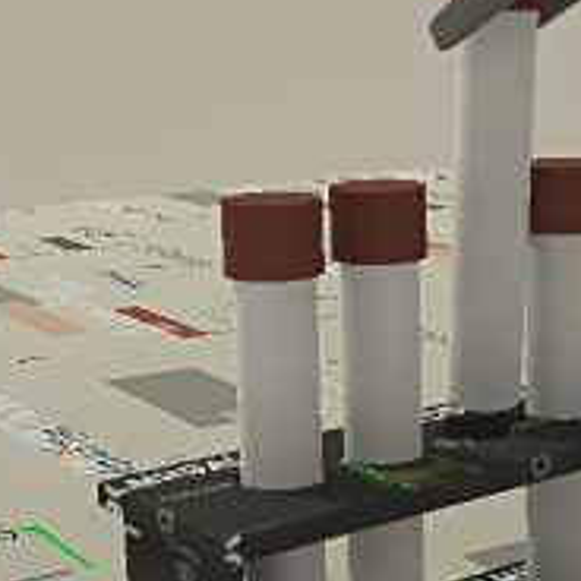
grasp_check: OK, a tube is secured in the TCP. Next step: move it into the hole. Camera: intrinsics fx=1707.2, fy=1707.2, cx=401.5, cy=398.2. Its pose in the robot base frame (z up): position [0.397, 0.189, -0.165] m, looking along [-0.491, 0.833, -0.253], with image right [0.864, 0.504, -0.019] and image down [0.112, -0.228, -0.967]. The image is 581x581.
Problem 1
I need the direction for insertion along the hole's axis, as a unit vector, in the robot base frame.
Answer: [0.00, 0.00, -1.00]
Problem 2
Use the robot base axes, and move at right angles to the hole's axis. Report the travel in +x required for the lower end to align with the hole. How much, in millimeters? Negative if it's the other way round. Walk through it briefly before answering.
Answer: Move right ≈ -1.3 mm, along [0.88, 0.47, 0.00]
Move away from the camera ≈ -6.2 mm, along [-0.47, 0.88, 0.00]
x: -1.3 × 0.88 + -6.2 × -0.47 = 1.8 mm
So: +1.8
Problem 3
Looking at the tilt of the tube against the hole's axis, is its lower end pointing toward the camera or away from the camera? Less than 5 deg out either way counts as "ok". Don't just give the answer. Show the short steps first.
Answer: If it were straight, the tube would be seen about 75° from end-on
It's seen about 73° from end-on
Its top leans 75 - 73 = 2° toward the camera, so its lower end points away from the camera
So: ok
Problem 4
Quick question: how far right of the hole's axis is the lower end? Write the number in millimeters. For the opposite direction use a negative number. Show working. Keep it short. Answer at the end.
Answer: Lower end at (483, 402), hole at (476, 429)
Gap along the axis ≈ 2.9 mm
Pushed straight in, it lands at (483, 418)
Its miss has a component of 7.7 px right
Scale that way ≈ 6.18 px/mm
Offset = 7.7 / 6.18 = 1.2 mm
So: +1.2
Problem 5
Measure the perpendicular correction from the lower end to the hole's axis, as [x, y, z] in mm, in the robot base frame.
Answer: [1.8, -6.0, 0.0]
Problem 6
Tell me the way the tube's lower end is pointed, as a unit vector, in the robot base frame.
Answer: [-0.05, 0.01, -1.00]
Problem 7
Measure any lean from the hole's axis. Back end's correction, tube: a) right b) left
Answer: b
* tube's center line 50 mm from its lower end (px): (495, 92)
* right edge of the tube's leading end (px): (516, 403)
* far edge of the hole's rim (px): (476, 417)
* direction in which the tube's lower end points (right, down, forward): [-0.02, 0.96, 0.28]
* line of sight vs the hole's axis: 74 deg
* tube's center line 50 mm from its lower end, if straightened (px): (481, 91)
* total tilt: 3 deg
